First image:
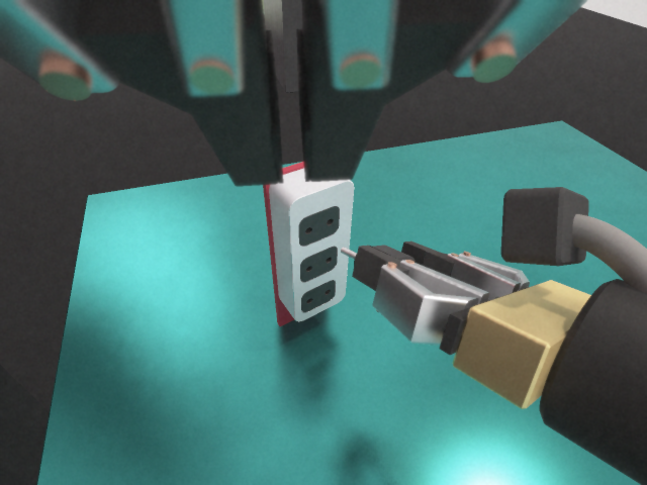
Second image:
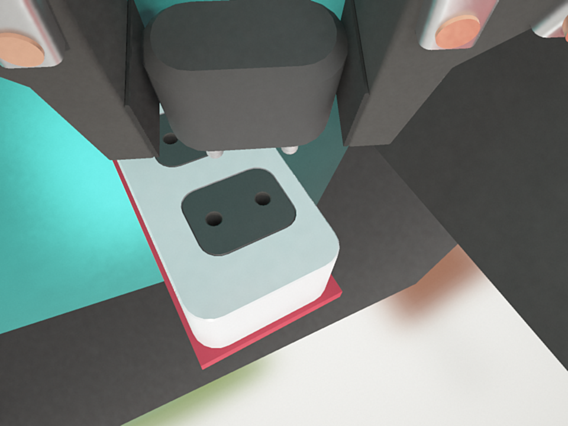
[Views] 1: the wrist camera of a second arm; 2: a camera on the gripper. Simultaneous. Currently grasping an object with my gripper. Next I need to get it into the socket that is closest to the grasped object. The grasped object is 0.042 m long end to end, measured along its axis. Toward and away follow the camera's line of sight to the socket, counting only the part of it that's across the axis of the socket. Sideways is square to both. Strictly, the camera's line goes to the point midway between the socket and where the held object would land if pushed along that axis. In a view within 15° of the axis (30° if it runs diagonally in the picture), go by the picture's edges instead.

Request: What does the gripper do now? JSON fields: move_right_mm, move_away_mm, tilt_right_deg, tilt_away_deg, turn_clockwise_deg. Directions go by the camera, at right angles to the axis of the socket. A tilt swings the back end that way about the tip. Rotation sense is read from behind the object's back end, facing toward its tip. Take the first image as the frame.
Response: {"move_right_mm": -5.5, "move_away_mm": 8.6, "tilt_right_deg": -15, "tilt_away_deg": 6, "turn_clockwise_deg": -24}
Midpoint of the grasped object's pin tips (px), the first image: x=352, y=248
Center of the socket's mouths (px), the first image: x=319, y=226
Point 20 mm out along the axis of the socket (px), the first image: x=334, y=241
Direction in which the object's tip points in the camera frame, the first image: [-0.65, -0.33, 0.68]
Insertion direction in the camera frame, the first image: [-0.54, -0.58, 0.61]
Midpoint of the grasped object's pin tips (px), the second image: x=252, y=149
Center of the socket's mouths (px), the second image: x=238, y=208
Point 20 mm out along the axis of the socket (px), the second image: x=237, y=173
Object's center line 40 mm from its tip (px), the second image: x=245, y=42
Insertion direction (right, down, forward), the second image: [-0.06, 0.54, 0.84]
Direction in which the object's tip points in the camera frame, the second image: [-0.04, 0.29, 0.96]
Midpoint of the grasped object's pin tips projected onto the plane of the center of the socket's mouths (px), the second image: x=252, y=230
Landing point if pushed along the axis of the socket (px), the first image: x=319, y=216
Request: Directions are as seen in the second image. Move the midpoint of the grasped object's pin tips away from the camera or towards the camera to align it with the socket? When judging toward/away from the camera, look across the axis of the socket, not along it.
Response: Away
